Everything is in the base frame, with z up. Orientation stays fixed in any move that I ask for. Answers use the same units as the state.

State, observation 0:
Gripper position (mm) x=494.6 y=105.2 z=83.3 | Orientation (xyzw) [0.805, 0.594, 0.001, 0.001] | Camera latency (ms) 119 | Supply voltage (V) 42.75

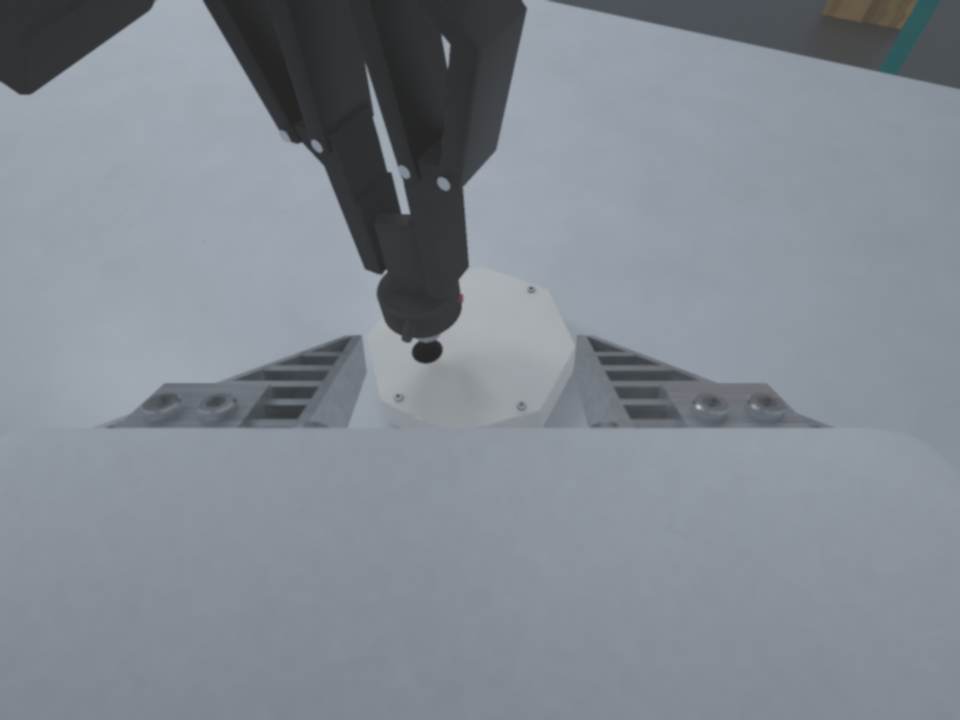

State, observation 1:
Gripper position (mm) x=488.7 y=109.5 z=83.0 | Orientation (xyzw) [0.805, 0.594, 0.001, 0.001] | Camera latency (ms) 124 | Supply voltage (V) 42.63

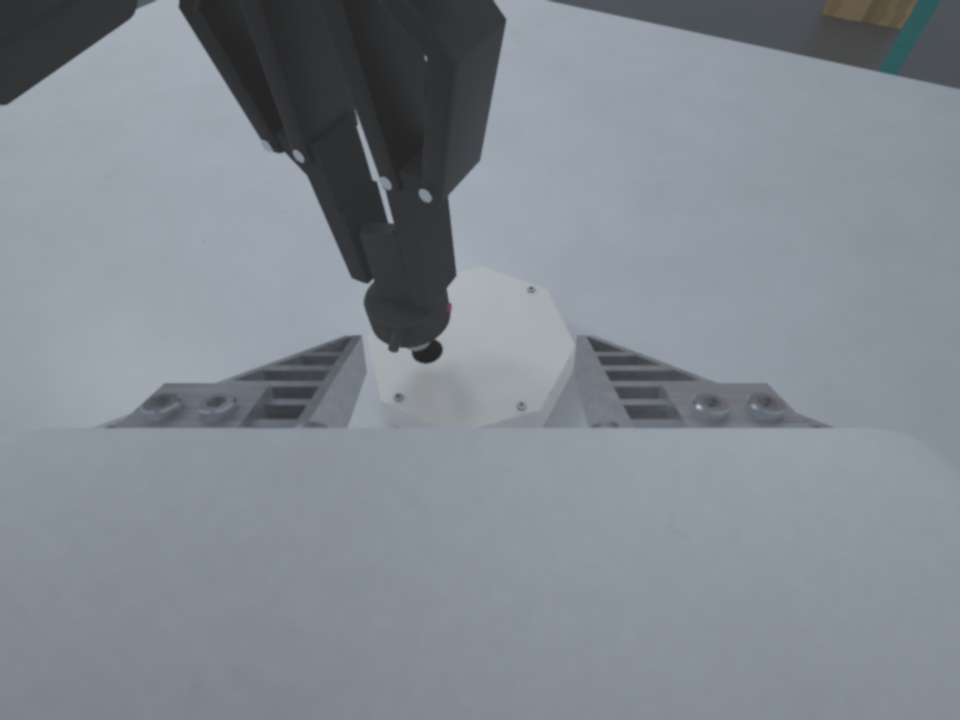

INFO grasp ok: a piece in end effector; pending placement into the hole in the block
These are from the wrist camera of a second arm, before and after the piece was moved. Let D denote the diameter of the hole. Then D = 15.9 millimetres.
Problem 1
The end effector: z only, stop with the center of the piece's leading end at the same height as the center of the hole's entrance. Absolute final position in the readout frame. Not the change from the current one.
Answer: x=488.7 y=109.5 z=67.4

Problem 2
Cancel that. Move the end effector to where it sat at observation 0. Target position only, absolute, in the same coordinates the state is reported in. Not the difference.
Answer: x=494.6 y=105.2 z=83.3

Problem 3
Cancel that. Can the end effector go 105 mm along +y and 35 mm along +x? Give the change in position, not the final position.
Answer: x=35.0 y=105.0 z=0.0
